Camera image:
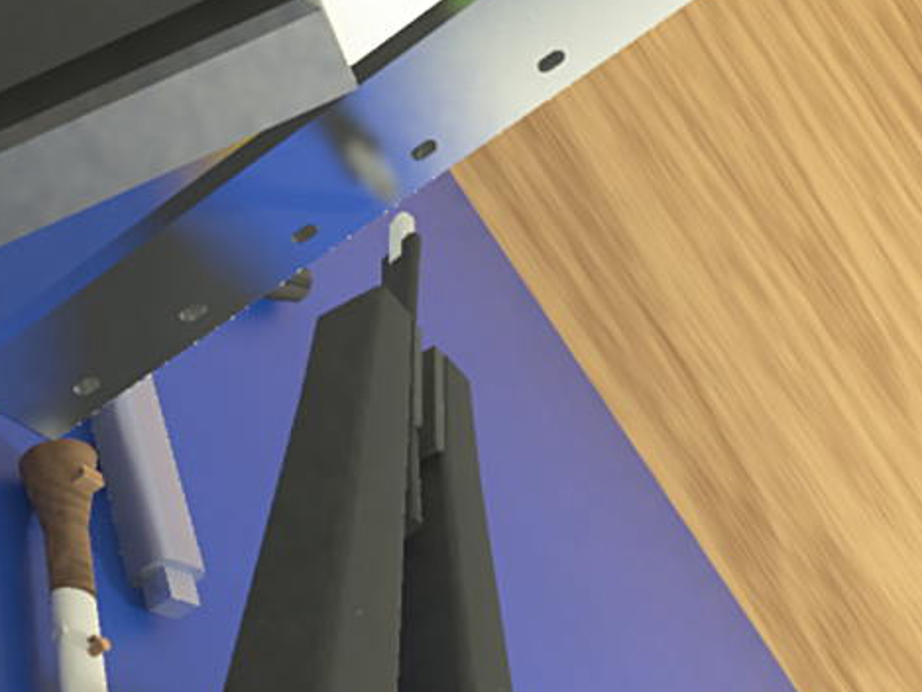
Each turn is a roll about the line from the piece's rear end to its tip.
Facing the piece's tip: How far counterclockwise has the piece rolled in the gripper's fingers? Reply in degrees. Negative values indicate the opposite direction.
-17
